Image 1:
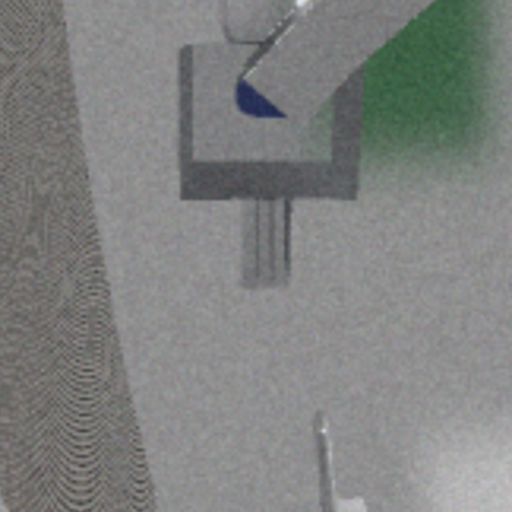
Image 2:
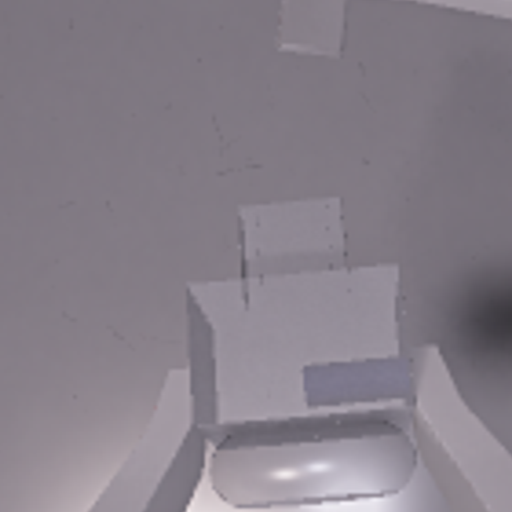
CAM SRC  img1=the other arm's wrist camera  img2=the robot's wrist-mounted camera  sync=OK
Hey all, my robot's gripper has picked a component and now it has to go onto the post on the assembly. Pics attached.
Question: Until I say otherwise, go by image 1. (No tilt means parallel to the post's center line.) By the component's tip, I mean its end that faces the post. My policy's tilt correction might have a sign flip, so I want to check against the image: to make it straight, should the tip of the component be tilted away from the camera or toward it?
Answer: The tip should be tilted toward the camera.
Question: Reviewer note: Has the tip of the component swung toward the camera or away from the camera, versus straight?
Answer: The tip has swung 10.7° away from the camera.
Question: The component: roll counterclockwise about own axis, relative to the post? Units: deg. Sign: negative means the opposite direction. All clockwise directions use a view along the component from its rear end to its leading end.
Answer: +6.7
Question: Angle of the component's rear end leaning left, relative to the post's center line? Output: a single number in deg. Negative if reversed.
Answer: -7.0
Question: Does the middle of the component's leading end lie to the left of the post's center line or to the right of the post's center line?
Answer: Left
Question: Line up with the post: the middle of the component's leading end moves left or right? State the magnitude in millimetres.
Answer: Right, 7.7 mm
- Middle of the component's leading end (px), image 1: [263, 272]
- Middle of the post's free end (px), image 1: [319, 420]
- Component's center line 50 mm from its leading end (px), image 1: [269, 11]
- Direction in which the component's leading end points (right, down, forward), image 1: [-0.05, 0.88, 0.48]
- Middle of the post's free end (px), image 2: [309, 52]
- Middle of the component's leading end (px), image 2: [291, 209]
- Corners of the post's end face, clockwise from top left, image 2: [279, 47], [340, 54], [339, 57], [279, 50]
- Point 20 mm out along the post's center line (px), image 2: [299, 143]
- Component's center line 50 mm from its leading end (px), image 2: [311, 461]
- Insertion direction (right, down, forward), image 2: [0.10, -0.97, 0.23]
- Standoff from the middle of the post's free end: 31.2 mm
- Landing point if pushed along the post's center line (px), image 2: [307, 68]
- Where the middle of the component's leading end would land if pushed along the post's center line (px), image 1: [282, 423]
